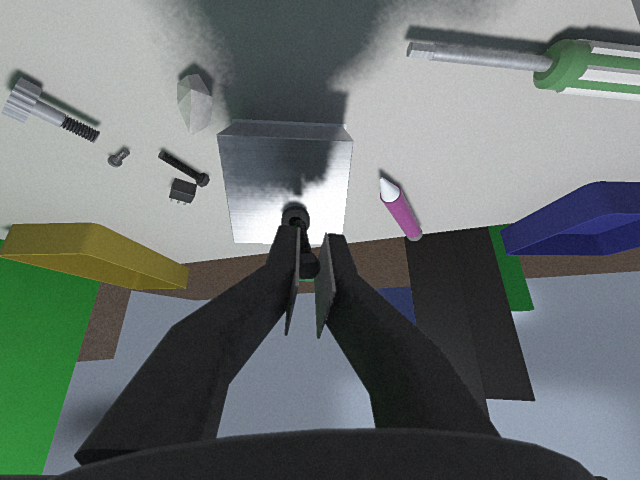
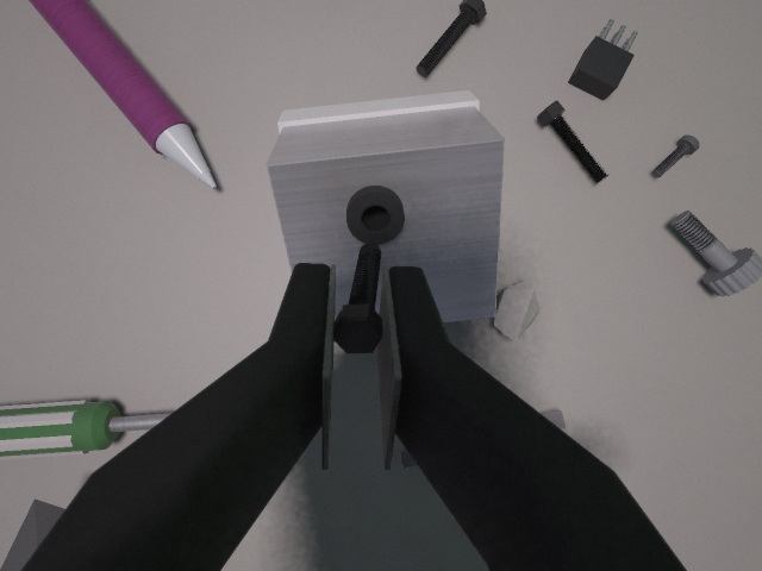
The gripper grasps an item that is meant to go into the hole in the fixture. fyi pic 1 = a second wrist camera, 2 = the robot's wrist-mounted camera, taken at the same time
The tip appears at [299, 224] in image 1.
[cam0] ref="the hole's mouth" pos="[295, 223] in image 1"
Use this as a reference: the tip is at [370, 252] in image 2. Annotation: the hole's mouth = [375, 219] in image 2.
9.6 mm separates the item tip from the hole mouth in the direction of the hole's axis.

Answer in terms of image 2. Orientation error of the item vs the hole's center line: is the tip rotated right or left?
Right
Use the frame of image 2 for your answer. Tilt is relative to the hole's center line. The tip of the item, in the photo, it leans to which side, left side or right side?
right
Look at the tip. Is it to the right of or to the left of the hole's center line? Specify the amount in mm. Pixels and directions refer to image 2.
2 mm left
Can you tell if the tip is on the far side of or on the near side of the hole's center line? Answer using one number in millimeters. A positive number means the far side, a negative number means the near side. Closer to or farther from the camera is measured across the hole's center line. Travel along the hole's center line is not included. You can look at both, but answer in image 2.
5
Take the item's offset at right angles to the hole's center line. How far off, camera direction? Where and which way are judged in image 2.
5 mm too far from the camera.
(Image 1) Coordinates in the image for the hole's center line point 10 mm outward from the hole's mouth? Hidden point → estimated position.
[295, 232]
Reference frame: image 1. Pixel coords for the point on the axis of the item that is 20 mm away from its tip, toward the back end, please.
[303, 247]
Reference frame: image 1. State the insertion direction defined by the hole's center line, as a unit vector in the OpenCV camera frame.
[-0.05, -0.55, 0.84]
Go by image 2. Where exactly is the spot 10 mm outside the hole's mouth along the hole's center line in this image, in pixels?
[377, 236]
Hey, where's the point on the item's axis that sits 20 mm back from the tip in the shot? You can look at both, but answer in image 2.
[363, 295]
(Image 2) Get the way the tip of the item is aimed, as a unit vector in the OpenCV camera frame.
[0.06, -0.54, 0.84]
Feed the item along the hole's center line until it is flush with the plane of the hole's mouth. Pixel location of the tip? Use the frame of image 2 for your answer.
[369, 235]
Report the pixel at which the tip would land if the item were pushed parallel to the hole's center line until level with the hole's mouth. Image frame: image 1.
[299, 215]
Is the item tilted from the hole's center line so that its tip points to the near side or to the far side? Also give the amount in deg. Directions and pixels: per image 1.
0.6° to the near side
